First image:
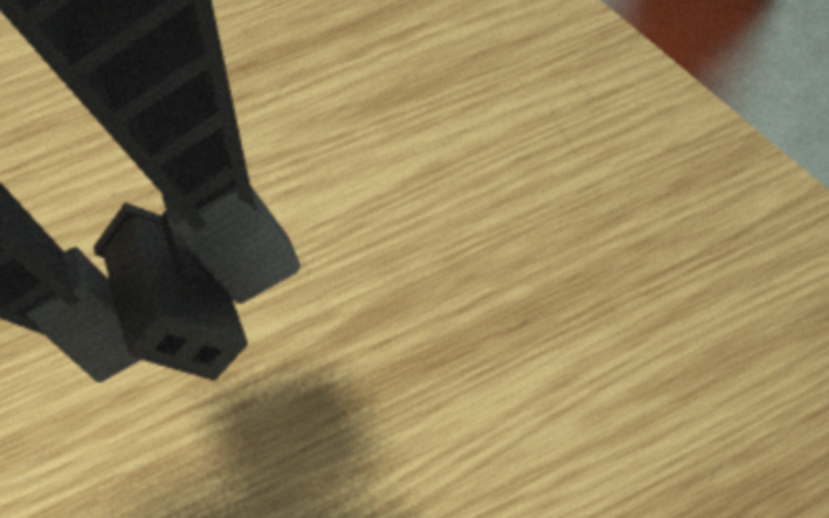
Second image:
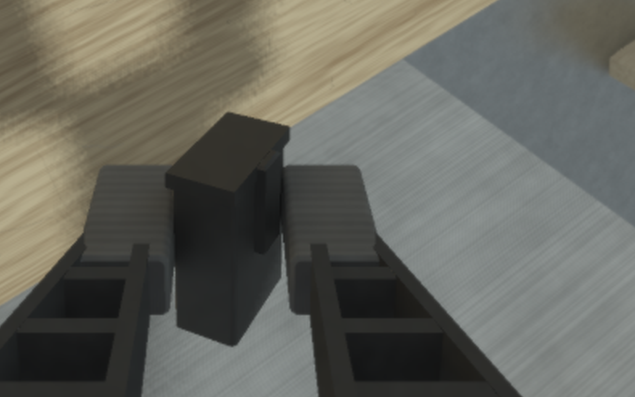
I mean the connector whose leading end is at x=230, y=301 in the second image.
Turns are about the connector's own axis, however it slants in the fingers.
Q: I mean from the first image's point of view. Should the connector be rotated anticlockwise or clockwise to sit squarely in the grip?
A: clockwise

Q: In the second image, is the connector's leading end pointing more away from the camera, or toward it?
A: away
